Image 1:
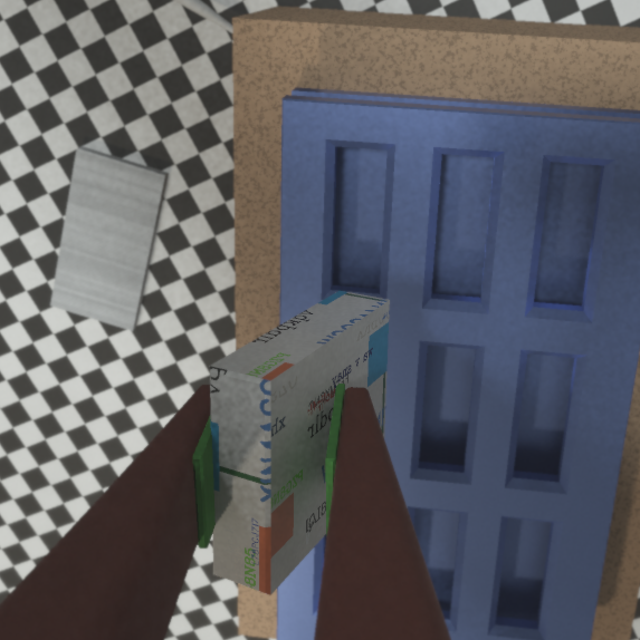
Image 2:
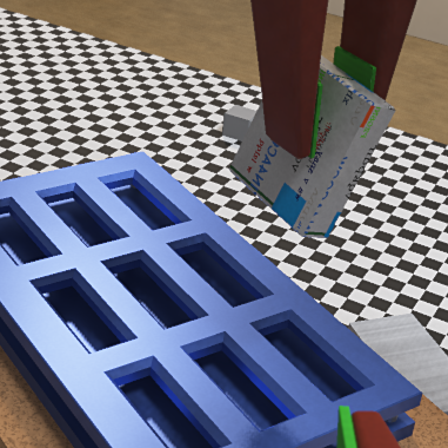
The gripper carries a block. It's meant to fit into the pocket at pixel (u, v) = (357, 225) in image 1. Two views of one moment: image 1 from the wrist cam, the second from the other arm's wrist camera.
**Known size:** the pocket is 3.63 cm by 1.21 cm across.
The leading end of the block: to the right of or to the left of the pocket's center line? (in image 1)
right
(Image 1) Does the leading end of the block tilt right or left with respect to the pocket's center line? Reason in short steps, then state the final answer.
Leading end at (363, 380)
30 mm back along its center line: (278, 451)
If it were straight, that would be at (340, 476)
The difference has a component of 66.5 px left
At about 6.38 px/mm, that's 66.5 / 6.38 = 10.4 mm
Its back end leans asin(10.4 / 30) = 20° that way, so its leading end points right
Answer: right
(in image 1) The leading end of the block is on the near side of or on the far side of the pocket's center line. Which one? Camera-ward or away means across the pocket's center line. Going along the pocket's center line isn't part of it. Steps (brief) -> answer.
Image 1: leading end at (363, 380), pocket at (357, 225)
Image 2: leading end at (276, 204), pocket at (310, 353)
Let g be the gap along the axis, d the offset away from image 1's camera, and s the offset to the right in image 1
s ≈ 10.9 mm
In image 1 it looks 27.2 mm out along the axis: 0.34 g + 0.94 d - 0.08 s = 27.2
In image 2 it looks 38.7 mm out along the axis: 0.79 g + 0.52 d - 0.31 s = 38.7
Solving: g = 44.1 mm, d = 13.9 mm
Answer: far side
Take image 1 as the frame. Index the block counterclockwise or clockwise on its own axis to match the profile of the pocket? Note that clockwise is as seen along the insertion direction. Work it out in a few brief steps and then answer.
Across its leading end, its midline runs from (341, 375) to (384, 385)
Matched to the pocket, that would run from (341, 374) to (384, 386)
So it's rolled about 2° counterclockwise
Answer: clockwise
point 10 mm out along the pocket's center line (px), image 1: (351, 239)
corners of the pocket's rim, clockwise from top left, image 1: (334, 148), (386, 152), (378, 297), (329, 293)
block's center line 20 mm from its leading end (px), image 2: (307, 142)
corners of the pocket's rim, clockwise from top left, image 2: (258, 324), (289, 314), (365, 383), (333, 396)
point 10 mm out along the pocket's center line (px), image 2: (315, 325)
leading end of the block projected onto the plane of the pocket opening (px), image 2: (258, 329)
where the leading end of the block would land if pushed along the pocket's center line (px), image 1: (384, 290)
